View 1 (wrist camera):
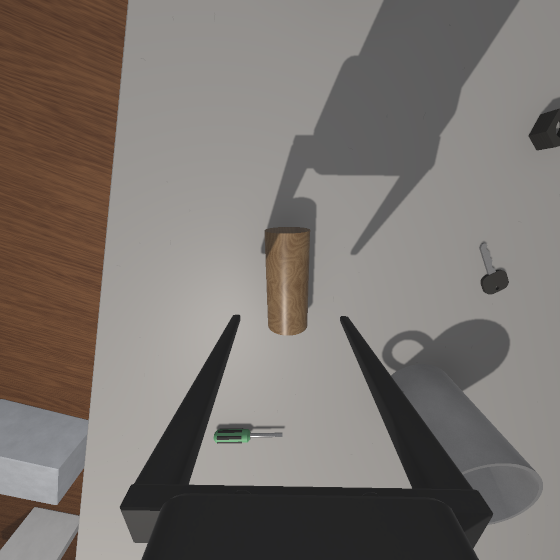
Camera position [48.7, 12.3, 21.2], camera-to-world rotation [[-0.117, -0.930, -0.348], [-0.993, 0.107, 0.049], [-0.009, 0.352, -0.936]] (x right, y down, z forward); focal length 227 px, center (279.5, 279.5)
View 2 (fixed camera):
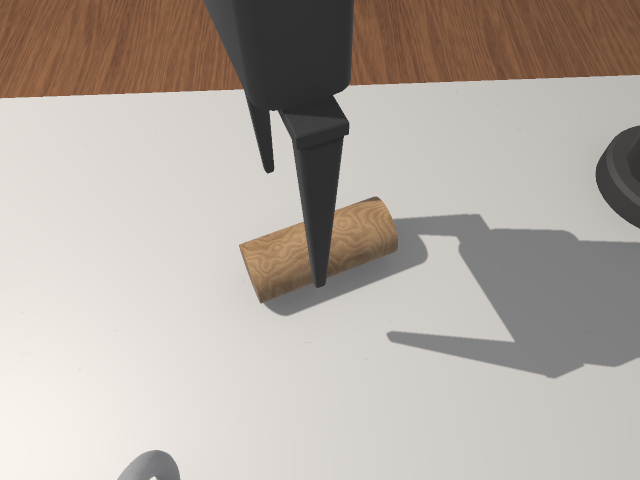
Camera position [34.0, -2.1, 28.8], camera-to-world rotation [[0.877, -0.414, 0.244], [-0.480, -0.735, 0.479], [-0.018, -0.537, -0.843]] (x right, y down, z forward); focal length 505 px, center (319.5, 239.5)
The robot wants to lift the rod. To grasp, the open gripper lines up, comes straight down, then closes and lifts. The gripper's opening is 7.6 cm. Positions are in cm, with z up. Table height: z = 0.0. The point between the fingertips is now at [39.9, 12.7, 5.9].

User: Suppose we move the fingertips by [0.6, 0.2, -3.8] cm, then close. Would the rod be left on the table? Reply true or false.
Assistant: false
